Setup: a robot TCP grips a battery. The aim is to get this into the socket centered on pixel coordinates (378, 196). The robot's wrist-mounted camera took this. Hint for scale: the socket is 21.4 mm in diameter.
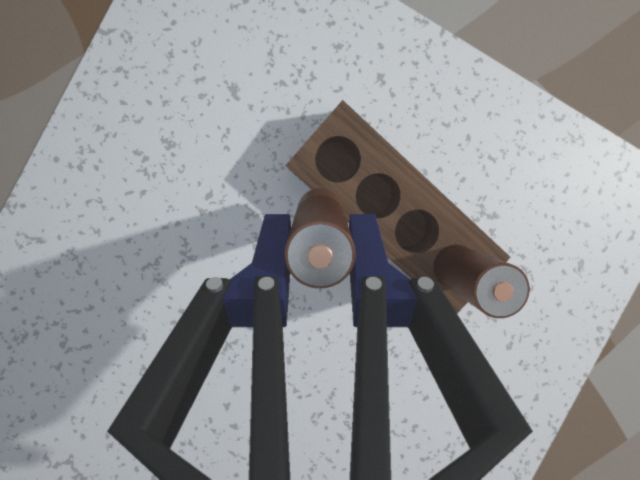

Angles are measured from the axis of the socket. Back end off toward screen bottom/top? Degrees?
Toward screen bottom, 8°
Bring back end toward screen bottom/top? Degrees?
Toward screen top, 8°
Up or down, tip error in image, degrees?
Up 8°
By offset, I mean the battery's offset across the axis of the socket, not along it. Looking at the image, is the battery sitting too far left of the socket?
Yes
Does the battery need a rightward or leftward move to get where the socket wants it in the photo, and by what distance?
Rightward, 28 mm
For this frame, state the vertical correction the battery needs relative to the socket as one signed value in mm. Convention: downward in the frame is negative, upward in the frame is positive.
+7 mm
